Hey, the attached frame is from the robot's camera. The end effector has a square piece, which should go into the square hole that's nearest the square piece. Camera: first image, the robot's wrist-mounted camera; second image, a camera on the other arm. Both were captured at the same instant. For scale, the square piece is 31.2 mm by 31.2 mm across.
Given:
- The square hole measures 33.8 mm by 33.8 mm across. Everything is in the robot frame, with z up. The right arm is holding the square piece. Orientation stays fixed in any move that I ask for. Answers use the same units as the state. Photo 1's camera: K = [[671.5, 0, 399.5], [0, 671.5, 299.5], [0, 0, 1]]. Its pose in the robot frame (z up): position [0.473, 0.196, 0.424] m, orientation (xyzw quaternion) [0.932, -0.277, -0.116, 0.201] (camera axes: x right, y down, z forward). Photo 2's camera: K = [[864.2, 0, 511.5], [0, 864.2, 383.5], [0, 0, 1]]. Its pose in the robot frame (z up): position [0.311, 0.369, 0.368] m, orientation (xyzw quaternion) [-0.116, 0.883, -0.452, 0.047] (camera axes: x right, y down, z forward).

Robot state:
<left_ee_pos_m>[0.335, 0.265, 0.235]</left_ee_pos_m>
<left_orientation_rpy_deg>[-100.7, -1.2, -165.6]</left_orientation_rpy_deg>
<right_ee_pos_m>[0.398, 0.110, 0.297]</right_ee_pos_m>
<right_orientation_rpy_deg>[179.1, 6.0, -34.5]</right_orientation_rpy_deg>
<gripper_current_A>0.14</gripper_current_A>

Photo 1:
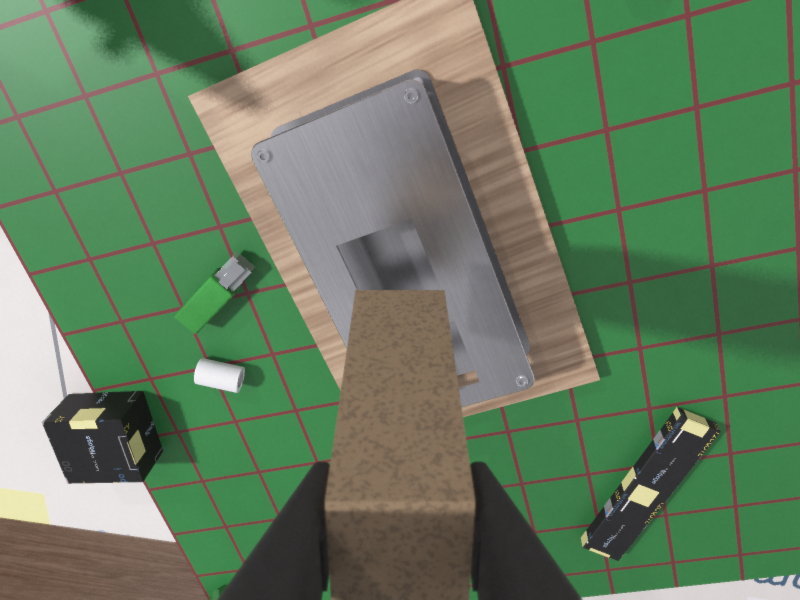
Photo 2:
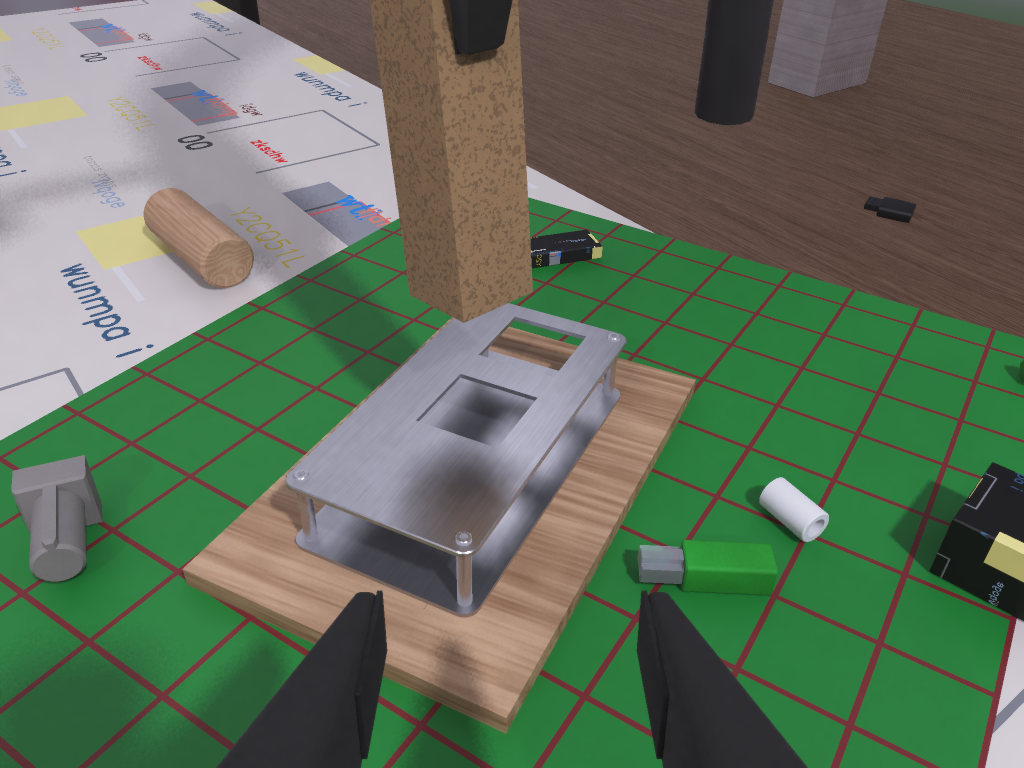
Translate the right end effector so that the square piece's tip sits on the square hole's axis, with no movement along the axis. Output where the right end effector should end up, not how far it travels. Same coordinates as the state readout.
[0.393, 0.119, 0.297]

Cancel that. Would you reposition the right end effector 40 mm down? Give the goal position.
[0.398, 0.110, 0.257]
